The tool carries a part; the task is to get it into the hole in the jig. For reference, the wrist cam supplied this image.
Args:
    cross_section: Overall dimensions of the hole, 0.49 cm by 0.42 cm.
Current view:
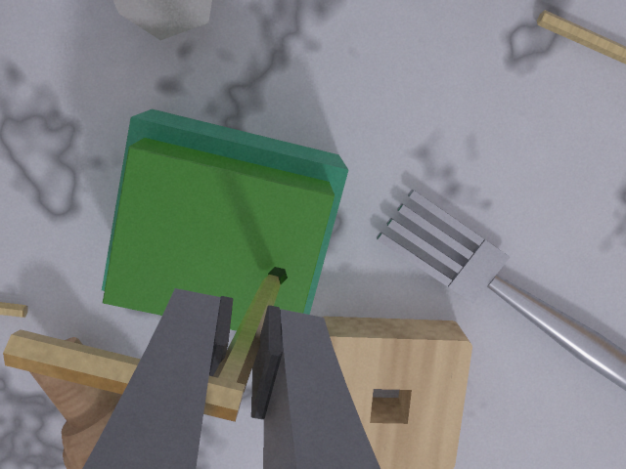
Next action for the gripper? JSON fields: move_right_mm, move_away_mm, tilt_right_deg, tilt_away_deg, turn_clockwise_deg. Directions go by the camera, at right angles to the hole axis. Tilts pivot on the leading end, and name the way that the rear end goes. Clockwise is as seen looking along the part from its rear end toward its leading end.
{"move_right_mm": 1.5, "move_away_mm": -0.6, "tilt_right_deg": 4, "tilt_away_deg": 10, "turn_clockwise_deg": 0}
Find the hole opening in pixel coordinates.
x=277, y=275
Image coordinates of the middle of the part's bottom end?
x=271, y=283
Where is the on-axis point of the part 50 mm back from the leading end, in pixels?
x=244, y=345
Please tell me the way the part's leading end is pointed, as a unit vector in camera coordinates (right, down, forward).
[0.02, -0.11, 0.99]
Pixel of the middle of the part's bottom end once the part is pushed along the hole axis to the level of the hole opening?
x=271, y=278
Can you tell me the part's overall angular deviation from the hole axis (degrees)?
10.5 degrees
